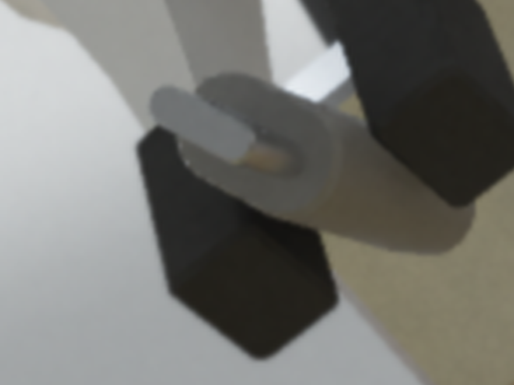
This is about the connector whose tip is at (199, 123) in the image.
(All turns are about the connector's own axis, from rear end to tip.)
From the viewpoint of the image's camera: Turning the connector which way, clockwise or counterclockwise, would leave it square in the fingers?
Clockwise

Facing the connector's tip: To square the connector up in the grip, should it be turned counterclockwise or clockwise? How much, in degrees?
Clockwise, 28°
